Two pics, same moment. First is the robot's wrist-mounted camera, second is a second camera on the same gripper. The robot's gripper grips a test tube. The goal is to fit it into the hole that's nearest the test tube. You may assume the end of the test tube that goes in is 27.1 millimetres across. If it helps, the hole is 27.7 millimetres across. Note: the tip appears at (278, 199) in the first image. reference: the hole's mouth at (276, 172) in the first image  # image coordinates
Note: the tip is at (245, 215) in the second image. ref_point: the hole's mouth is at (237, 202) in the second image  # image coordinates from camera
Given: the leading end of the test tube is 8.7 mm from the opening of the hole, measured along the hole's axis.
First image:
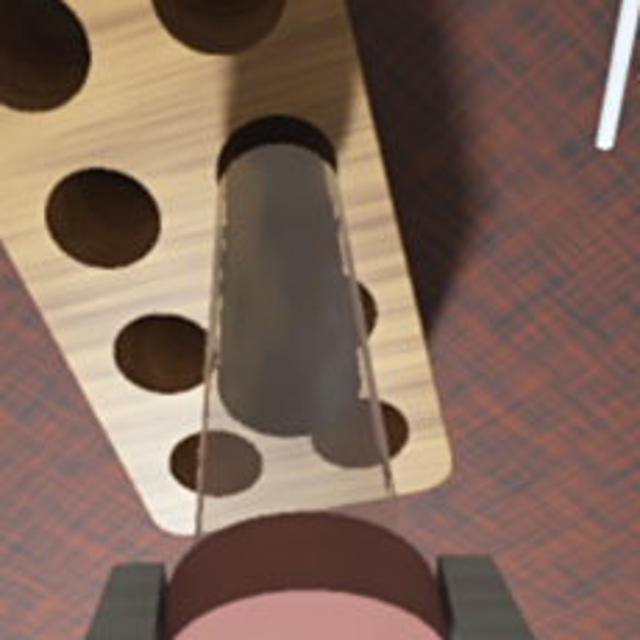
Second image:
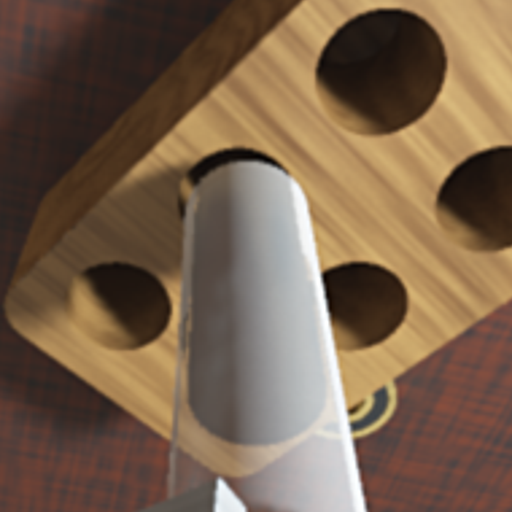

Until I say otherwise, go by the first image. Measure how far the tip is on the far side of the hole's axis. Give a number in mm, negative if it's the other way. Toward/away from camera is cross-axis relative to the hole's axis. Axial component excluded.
2.2
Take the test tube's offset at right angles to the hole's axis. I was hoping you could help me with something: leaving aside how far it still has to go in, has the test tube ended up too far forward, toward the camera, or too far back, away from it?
back
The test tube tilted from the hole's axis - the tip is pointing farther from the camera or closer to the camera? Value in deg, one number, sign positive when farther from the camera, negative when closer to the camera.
0
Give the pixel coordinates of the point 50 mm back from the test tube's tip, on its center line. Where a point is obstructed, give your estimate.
(286, 339)
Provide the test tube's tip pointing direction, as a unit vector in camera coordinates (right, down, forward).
[0.03, -0.58, 0.81]
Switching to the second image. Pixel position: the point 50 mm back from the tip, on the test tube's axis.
(254, 350)
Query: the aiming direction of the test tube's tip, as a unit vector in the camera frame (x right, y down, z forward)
[0.03, -0.58, 0.81]
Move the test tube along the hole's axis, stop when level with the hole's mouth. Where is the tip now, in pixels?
(244, 197)
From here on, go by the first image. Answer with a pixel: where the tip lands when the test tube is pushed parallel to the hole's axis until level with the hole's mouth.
(277, 181)
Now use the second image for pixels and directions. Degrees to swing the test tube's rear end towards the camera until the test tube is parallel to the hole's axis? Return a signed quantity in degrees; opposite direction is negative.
0
